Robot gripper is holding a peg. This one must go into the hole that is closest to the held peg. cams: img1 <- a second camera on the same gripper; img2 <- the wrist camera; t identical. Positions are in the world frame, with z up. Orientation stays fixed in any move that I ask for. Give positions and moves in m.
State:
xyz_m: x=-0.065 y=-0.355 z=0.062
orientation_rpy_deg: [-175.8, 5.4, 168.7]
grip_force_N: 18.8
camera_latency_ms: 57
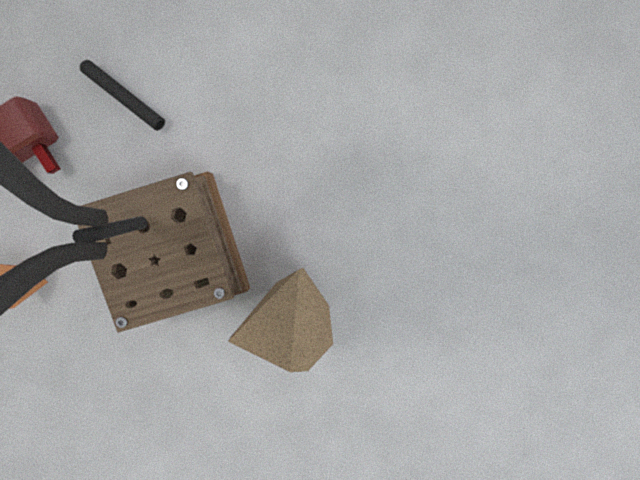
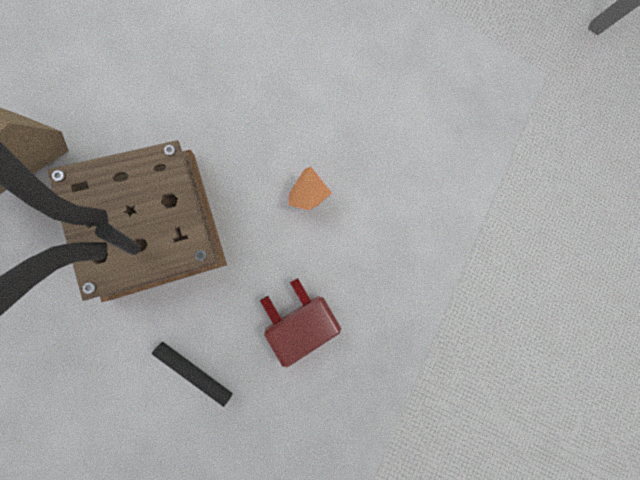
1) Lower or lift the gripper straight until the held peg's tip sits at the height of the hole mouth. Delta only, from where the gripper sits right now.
x=0.000 y=0.000 z=-0.003
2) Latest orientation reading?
[-175.8, 5.4, 168.7]
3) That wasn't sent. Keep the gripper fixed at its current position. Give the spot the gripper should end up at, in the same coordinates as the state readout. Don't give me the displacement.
x=-0.065 y=-0.355 z=0.062
